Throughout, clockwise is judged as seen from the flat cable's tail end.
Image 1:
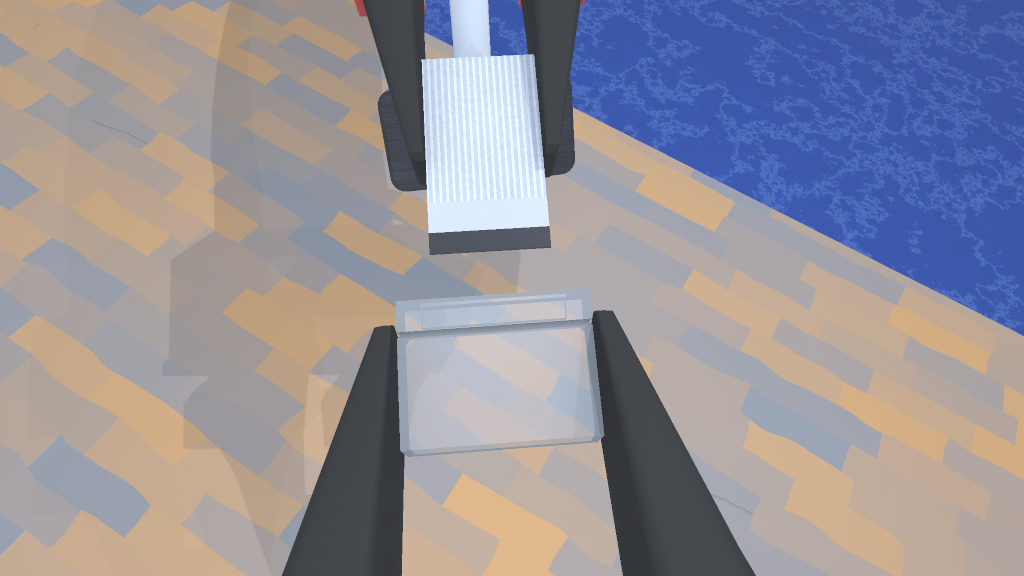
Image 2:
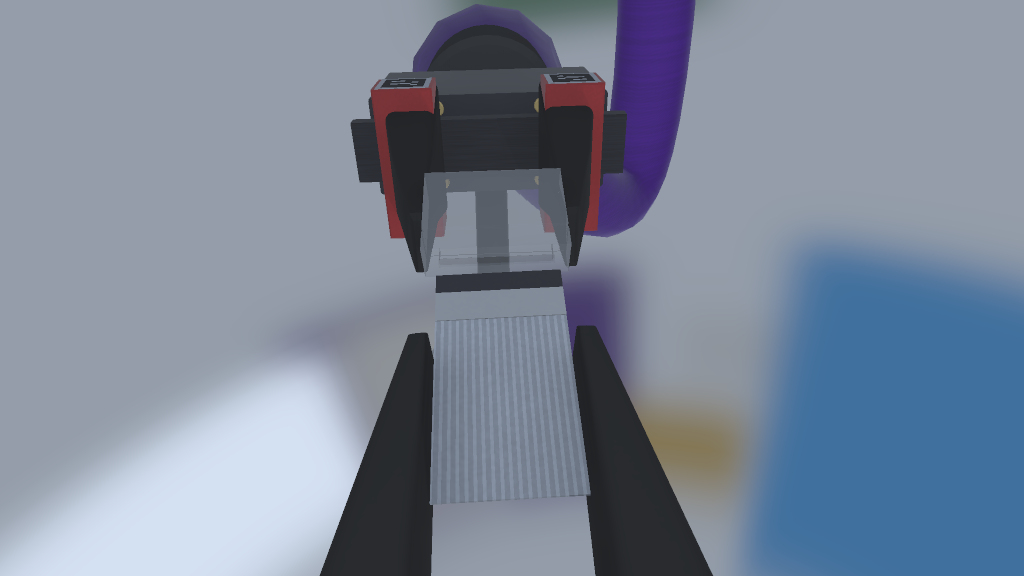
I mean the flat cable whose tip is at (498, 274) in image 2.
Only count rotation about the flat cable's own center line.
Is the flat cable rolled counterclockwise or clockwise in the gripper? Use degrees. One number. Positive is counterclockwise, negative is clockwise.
0
